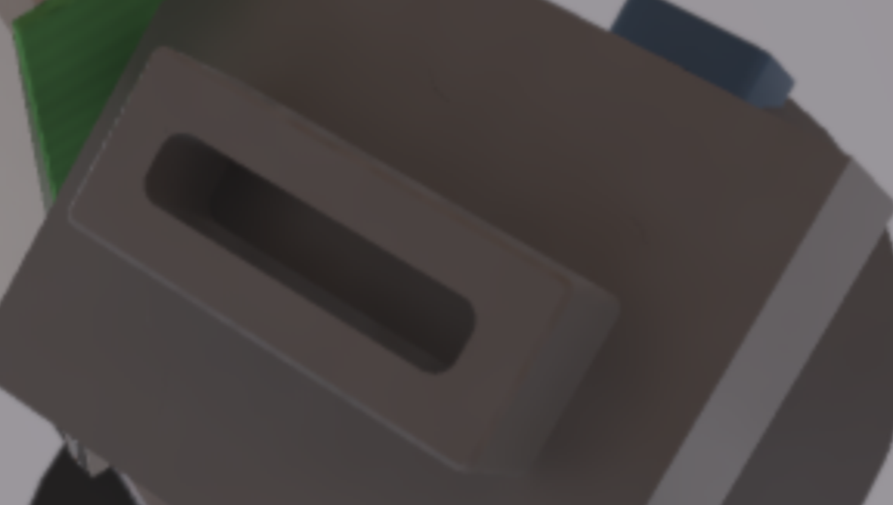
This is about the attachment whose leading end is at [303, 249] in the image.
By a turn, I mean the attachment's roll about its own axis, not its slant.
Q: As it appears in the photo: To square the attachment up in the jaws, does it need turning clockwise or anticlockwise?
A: Clockwise
